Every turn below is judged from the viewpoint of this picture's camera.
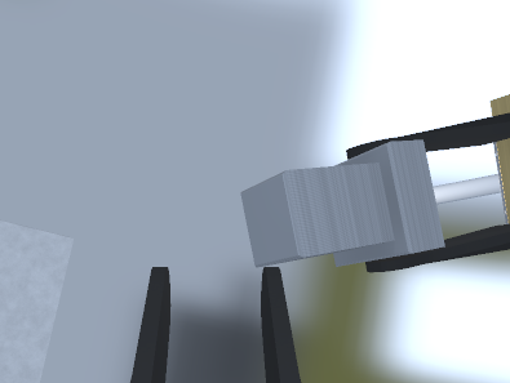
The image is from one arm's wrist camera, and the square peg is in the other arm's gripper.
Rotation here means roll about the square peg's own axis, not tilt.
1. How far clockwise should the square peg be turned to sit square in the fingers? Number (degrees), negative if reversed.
+5
